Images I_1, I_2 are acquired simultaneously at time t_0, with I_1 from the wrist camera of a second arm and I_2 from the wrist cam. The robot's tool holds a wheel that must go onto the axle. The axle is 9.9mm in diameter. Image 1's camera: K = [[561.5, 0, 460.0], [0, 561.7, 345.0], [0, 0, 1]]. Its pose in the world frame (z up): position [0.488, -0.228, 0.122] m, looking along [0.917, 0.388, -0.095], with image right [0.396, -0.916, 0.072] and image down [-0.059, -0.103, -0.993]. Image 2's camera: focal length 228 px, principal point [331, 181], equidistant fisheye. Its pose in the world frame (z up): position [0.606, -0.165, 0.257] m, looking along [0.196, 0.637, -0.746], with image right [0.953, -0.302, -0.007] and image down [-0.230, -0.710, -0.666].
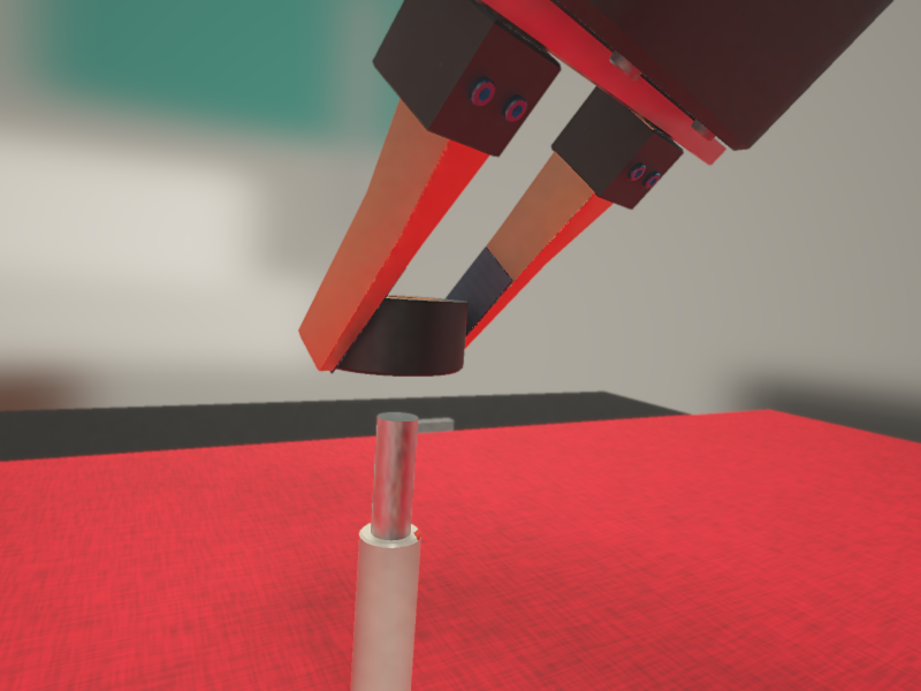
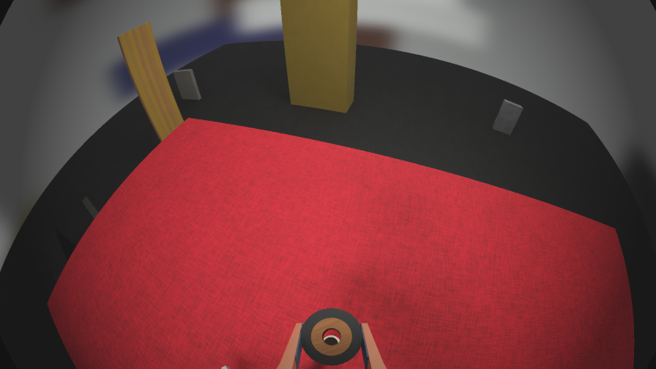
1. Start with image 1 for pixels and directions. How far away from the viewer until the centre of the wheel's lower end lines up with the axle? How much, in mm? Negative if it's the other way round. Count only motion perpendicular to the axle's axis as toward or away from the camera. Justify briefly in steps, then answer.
Leading end at [392, 365], axle at [397, 416]
Gap along the axis ≈ 12.1 mm
Pushed straight on, it lands at [389, 413]
Its miss has a component of 3.2 px away from the viewer
Scale that way ≈ 0.92 px/mm
Offset = 3.2 / 0.92 = 3.5 mm
Answer: -3.5
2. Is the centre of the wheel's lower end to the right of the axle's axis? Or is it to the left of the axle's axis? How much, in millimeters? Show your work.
Leading end at [392, 365], axle at [397, 416]
Gap along the axis ≈ 12.1 mm
Pushed straight on, it lands at [389, 413]
Its miss has a component of 8.5 px to the left
Scale that way ≈ 4.1 px/mm
Offset = 8.5 / 4.1 = 2.1 mm
Answer: Left, 2.1 mm
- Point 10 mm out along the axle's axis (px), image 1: [400, 376]
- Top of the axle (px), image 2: [330, 343]
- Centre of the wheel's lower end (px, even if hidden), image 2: [331, 337]
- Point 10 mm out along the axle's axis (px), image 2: [330, 343]
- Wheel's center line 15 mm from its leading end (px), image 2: [331, 336]
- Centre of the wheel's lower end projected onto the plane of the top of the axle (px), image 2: [332, 338]
